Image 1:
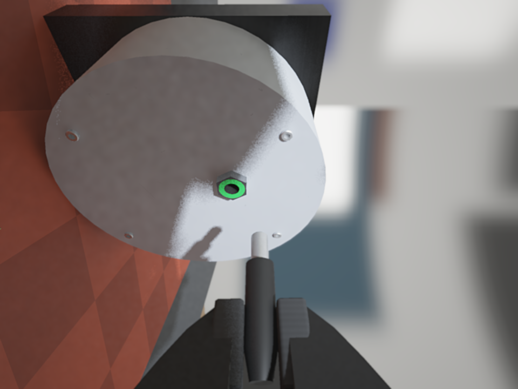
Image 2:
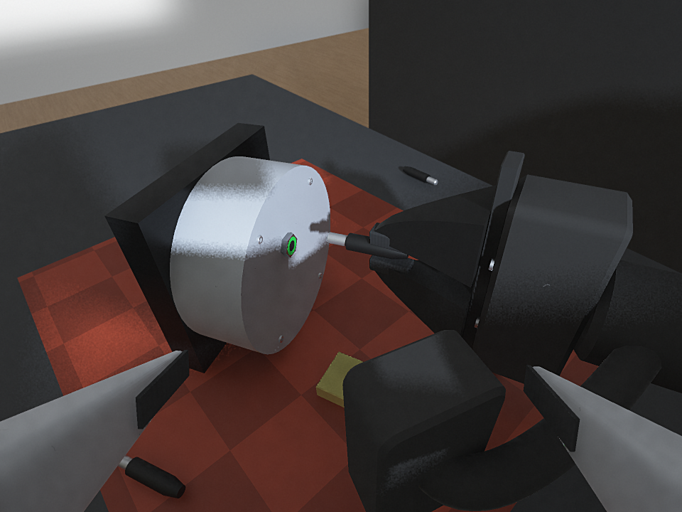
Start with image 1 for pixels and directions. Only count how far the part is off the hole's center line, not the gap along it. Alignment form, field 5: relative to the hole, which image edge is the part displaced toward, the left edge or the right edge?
Right edge
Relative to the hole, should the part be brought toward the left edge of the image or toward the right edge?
It should be brought toward the left edge.
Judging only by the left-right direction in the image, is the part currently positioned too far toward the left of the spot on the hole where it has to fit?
No
